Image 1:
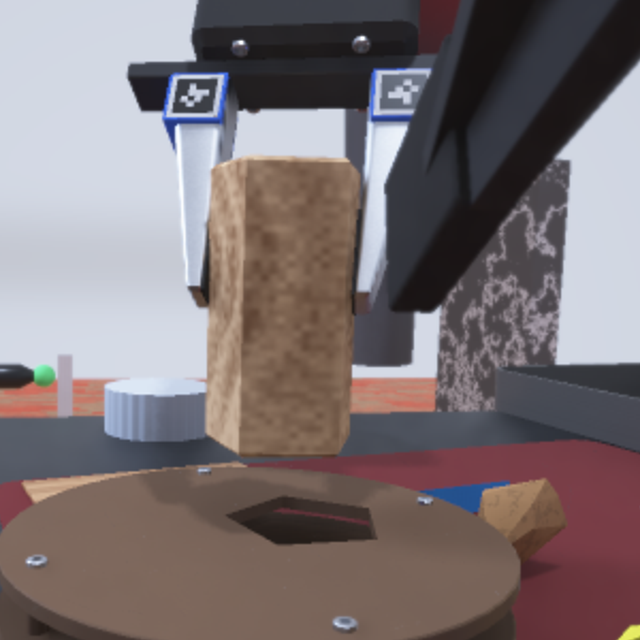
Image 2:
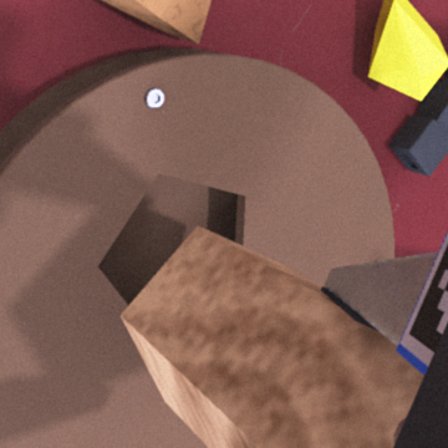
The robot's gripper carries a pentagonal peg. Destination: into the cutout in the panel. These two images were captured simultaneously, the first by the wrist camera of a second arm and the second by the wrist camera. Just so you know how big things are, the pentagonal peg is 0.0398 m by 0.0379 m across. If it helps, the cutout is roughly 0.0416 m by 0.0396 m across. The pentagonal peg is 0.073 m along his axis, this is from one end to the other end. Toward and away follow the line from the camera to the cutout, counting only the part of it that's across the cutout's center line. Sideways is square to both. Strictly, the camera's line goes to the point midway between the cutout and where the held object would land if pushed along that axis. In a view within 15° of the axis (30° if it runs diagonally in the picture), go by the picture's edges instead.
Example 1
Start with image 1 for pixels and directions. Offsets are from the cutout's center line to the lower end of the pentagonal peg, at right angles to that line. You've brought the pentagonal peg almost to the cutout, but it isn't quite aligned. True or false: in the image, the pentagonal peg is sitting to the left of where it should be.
True

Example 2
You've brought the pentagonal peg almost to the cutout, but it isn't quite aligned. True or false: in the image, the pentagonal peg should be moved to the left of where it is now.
False

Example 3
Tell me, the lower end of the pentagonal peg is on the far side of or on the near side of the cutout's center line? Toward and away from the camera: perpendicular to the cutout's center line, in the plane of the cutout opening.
far side

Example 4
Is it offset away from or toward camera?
Away

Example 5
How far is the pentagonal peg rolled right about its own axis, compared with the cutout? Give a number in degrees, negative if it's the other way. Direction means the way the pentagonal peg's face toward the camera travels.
-9

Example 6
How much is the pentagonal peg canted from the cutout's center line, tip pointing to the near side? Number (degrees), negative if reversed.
0

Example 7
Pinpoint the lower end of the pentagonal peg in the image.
[280, 443]

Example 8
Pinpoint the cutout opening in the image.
[305, 519]

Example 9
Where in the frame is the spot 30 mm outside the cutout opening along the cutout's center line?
[309, 408]

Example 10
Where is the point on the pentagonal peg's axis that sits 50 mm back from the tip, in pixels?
[286, 254]

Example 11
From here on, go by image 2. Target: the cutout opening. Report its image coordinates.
[181, 254]

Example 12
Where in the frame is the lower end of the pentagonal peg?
[204, 312]

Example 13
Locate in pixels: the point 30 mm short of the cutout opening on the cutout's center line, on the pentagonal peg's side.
[248, 299]

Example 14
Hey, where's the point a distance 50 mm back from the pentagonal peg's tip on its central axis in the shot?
[355, 428]

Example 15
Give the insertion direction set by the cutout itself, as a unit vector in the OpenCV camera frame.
[-0.45, -0.19, 0.87]

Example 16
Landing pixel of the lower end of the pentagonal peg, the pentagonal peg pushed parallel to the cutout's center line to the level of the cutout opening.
[163, 281]

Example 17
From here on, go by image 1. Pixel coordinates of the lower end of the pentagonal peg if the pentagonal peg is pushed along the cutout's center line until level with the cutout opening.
[278, 515]
